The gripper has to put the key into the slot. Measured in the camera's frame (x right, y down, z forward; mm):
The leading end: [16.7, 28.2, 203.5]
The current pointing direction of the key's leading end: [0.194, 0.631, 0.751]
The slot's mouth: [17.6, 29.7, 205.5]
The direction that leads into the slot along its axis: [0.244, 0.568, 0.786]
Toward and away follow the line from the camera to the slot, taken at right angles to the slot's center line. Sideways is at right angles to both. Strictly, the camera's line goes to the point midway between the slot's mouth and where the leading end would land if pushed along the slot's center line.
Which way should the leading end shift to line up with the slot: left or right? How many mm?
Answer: Right, 0.3 mm
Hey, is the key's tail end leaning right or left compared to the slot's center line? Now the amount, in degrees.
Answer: Right, 4°
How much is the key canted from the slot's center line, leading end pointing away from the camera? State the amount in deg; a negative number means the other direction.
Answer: -3
